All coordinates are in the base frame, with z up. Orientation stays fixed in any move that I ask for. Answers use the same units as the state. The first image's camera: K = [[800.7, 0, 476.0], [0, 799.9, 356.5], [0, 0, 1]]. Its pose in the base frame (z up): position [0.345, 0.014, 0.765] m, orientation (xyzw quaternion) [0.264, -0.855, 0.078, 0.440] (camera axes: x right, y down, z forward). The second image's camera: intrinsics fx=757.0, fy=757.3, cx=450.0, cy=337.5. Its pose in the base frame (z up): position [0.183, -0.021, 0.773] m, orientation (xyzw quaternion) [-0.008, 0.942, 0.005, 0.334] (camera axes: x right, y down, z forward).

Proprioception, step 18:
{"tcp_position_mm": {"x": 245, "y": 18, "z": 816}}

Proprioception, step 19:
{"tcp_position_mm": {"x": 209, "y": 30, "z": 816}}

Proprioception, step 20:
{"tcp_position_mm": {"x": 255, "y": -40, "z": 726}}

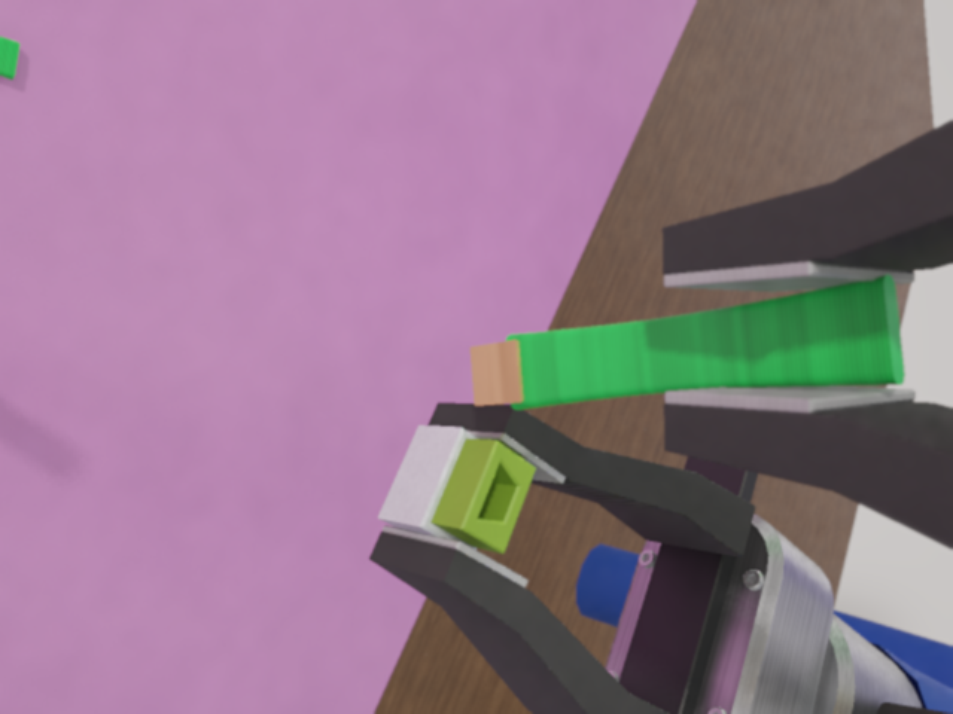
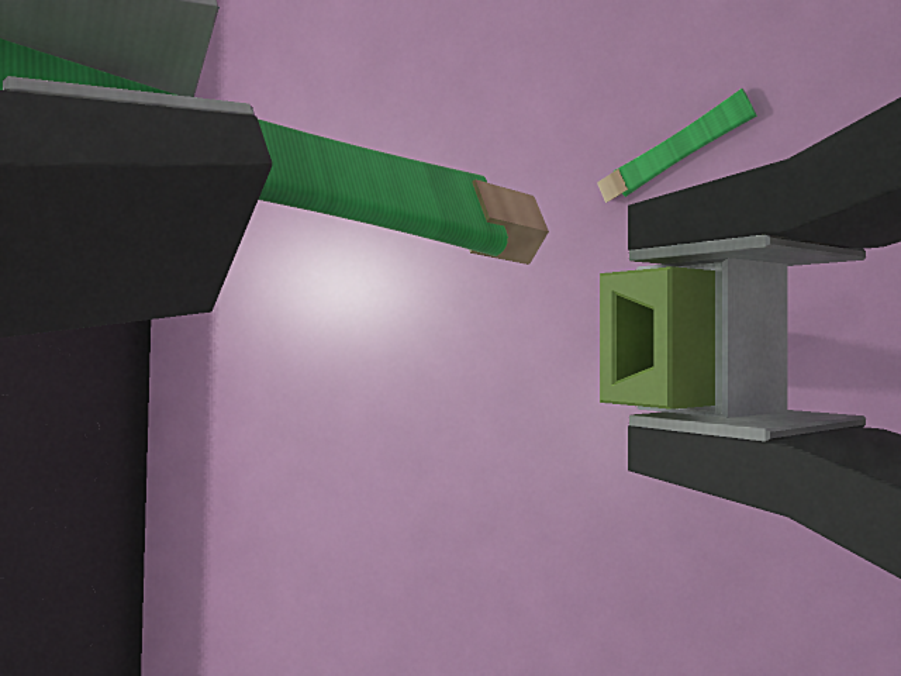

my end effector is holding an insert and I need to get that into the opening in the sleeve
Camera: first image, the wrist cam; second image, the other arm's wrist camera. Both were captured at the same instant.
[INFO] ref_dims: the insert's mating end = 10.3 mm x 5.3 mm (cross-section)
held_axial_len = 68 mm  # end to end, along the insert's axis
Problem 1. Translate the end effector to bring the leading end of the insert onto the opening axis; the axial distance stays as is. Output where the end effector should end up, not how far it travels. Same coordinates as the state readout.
{"x": 239, "y": -24, "z": 730}
